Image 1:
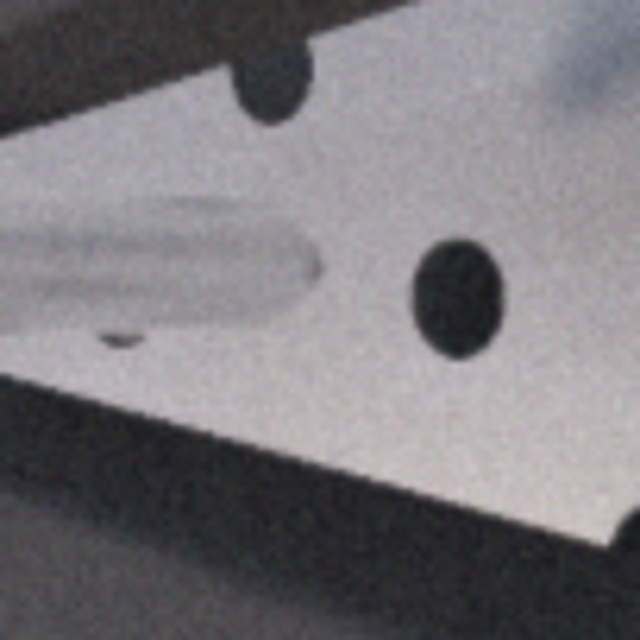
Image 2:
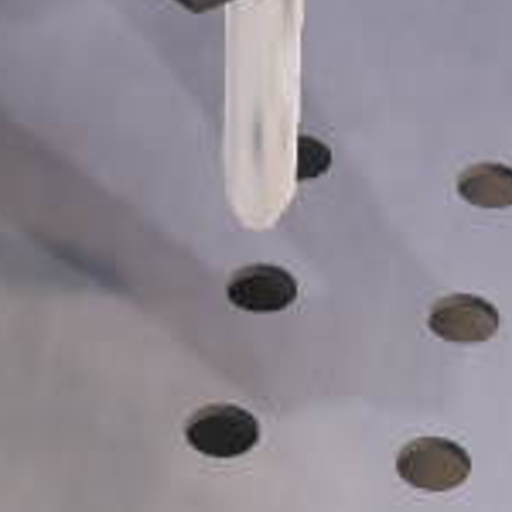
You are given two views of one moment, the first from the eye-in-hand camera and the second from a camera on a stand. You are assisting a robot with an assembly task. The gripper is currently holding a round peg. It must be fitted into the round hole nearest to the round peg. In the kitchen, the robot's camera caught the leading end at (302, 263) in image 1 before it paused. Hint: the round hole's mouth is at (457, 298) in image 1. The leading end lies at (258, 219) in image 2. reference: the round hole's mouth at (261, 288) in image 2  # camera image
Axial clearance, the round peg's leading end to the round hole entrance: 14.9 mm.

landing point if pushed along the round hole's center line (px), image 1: (427, 259)
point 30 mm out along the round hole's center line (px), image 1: (185, 312)

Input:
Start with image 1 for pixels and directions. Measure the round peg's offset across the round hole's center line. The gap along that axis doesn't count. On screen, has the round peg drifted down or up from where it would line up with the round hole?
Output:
Up
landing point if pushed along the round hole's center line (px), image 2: (254, 309)
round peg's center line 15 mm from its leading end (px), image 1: (153, 263)
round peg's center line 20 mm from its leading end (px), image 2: (261, 93)
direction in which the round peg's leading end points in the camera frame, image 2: [0.00, 0.76, 0.65]
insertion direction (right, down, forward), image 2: [-0.01, 0.77, 0.64]

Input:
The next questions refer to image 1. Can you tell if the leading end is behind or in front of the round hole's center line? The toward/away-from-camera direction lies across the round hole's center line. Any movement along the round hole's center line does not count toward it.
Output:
behind

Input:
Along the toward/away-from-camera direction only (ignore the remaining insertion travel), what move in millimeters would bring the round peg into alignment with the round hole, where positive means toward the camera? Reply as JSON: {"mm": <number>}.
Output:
{"mm": 3}
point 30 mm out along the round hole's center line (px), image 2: (268, 103)

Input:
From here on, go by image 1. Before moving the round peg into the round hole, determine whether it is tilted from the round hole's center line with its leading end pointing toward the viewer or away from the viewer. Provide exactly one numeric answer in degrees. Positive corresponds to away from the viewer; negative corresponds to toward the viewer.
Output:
-0.4

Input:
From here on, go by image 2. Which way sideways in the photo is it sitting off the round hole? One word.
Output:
left

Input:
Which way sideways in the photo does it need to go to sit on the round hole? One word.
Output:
right
